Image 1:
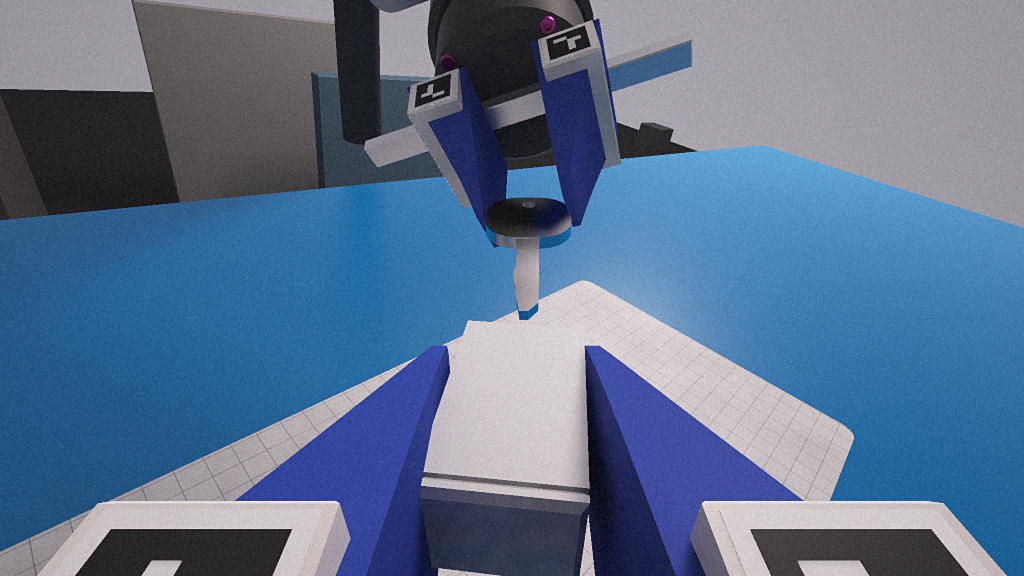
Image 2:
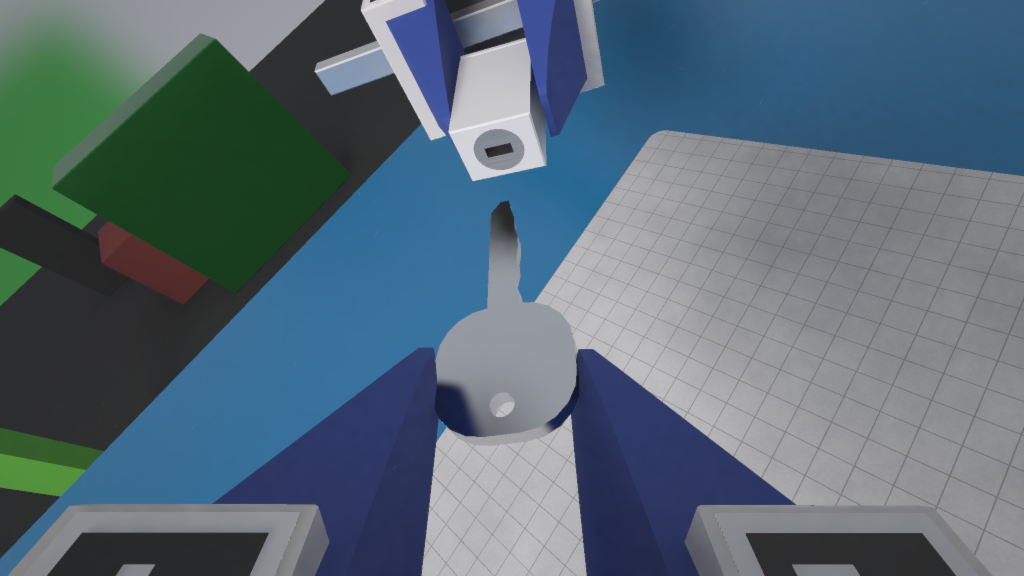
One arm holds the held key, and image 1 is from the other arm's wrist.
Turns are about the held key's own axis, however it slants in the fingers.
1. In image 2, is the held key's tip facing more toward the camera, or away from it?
away
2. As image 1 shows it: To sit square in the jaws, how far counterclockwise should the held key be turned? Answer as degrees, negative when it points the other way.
+17
